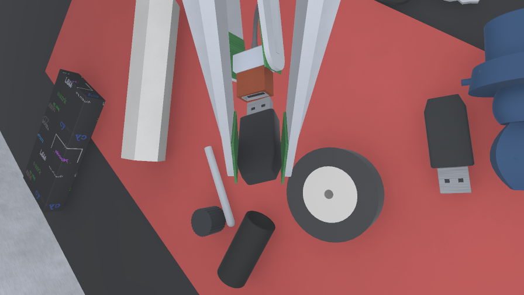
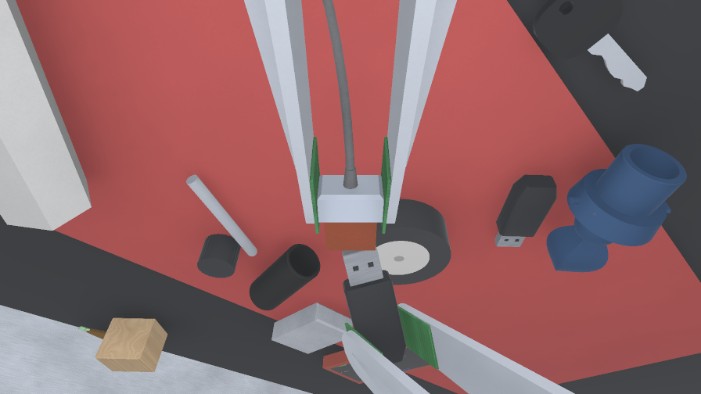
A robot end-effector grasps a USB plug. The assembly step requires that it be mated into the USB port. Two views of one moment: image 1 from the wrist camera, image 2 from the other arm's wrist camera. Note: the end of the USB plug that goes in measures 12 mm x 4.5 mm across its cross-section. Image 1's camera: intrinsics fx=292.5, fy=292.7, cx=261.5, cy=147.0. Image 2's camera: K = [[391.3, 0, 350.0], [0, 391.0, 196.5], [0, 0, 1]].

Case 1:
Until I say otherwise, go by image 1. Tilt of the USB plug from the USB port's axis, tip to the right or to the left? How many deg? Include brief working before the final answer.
Tip at x=260, y=102
30 mm back along its center line: x=259, y=148
If it were straight, that would be at x=260, y=162
The difference has a component of 1.3 px to the left
At about 2.22 px/mm, that's 1.3 / 2.22 = 0.6 mm
Its tail end leans asin(0.6 / 30) = 1° that way, so its tip points to the right
So: right, 1°

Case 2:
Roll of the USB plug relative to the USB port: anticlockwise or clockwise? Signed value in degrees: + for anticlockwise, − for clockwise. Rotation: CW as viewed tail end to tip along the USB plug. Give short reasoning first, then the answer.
Across its tip, its midline runs from x=248, y=106 to x=271, y=99
Matched to the USB port, that would run from x=249, y=107 to x=270, y=97
So it's rolled about 9° clockwise
So: -9

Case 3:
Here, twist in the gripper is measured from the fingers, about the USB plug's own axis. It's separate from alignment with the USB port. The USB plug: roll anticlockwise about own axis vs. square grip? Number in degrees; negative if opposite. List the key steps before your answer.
Across its tip, its midline runs from x=248, y=106 to x=271, y=99
Square in the fingers, that would run from x=247, y=102 to x=272, y=102
So it's rolled about 23° anticlockwise
So: +23

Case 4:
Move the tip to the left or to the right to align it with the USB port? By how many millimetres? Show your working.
Tip at x=260, y=102, USB port at x=255, y=96
Gap along the axis ≈ 4.0 mm
Pushed straight in, it lands at x=259, y=95
Its miss has a component of 4.9 px to the right
Scale that way ≈ 2.0 px/mm
Offset = 4.9 / 2.0 = 2.4 mm
So: left, 2.4 mm

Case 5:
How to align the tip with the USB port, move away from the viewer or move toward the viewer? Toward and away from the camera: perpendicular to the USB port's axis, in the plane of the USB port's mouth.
away

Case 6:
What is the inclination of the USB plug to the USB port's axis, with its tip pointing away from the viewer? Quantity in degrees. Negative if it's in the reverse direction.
+28

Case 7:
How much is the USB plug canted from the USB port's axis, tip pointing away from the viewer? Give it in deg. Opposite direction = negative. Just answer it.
+28
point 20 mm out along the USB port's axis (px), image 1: x=255, y=134
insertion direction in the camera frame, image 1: [-0.01, -0.97, 0.23]
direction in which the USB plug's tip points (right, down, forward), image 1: [0.00, -0.76, 0.66]
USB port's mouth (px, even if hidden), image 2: x=350, y=240
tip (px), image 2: x=358, y=249
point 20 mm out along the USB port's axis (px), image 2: x=350, y=278
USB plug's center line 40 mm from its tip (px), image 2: x=382, y=347
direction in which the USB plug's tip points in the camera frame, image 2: [-0.22, -0.94, -0.24]
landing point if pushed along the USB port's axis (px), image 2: x=359, y=240
